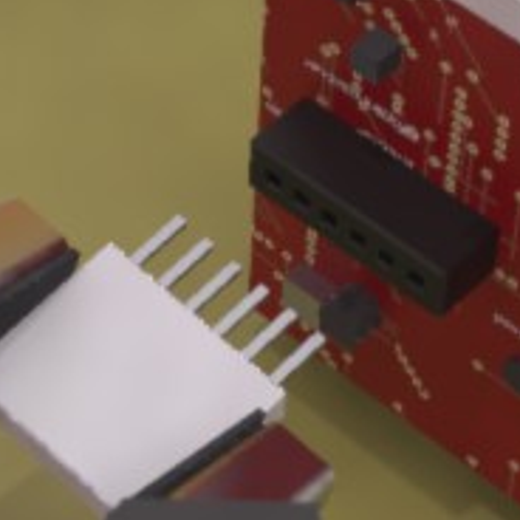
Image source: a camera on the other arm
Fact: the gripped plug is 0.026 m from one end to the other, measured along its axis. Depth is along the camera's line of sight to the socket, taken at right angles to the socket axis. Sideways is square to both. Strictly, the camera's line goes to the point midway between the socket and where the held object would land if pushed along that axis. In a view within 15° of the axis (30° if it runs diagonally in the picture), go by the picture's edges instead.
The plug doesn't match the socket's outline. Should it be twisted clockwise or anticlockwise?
anticlockwise

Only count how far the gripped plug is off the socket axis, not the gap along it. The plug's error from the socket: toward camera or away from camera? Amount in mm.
Toward camera, 1 mm.

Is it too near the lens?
Yes

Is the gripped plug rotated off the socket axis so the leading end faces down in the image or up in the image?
Up

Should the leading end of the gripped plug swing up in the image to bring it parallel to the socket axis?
No

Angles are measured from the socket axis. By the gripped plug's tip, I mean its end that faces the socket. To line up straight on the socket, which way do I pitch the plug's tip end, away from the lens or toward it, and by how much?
Away from the lens, 8°

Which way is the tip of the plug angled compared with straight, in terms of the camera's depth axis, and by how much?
Toward the camera, 8°
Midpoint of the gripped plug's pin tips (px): (250, 278)
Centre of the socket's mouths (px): (342, 229)
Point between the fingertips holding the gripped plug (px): (152, 372)
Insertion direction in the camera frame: [0.70, -0.54, 0.47]
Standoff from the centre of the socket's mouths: 12 mm
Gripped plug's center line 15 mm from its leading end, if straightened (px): (138, 371)
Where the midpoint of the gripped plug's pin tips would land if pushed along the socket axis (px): (334, 210)
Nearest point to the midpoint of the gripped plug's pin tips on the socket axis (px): (259, 298)
